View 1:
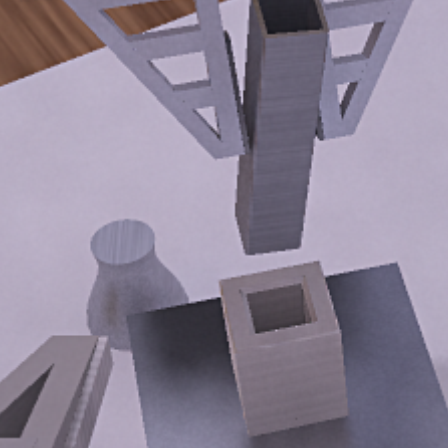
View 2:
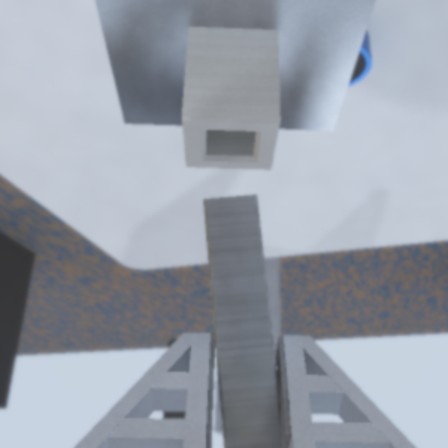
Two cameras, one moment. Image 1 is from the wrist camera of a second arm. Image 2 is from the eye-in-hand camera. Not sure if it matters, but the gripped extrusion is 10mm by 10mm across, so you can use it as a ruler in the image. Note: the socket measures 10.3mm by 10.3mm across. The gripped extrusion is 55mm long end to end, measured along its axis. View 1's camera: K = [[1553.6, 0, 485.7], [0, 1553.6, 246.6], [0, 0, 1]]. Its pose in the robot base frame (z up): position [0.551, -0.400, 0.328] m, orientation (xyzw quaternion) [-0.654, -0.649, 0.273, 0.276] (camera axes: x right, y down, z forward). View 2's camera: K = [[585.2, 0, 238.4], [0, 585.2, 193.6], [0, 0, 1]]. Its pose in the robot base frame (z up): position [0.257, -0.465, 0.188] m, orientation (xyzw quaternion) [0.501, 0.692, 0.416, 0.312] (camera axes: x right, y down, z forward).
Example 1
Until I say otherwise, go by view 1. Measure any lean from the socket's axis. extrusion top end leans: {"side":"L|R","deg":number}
{"side":"R","deg":7.8}
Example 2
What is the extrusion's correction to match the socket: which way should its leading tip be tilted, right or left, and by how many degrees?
Right, 7.8 degrees
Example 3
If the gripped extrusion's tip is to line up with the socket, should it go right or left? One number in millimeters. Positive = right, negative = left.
0
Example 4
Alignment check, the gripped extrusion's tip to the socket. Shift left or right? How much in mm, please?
0 mm
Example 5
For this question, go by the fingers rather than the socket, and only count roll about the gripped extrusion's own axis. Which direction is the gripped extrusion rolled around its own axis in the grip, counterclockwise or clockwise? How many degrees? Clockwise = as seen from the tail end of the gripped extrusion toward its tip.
Counterclockwise, 0.8°
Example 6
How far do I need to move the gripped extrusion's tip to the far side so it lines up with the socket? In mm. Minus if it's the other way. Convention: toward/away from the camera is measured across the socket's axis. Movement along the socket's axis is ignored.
-4
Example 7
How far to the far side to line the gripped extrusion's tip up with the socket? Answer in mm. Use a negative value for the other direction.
-4
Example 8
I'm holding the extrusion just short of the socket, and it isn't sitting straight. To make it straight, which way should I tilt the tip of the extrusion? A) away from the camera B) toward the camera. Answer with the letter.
B
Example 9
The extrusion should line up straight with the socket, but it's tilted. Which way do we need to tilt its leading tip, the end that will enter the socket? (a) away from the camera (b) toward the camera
b
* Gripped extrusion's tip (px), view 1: (267, 229)
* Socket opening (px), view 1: (278, 304)
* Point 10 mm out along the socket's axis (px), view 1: (273, 265)
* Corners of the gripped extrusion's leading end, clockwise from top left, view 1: (234, 210), (289, 203), (301, 248), (245, 256)
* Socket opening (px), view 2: (230, 146)
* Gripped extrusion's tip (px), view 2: (230, 203)
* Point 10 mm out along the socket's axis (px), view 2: (228, 189)
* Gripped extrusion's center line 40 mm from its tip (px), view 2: (251, 428)
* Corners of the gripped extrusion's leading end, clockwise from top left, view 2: (202, 198), (257, 194), (255, 207), (204, 212)
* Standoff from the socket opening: 15 mm
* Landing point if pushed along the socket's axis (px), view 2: (231, 136)
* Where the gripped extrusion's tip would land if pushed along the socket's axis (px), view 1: (275, 289)
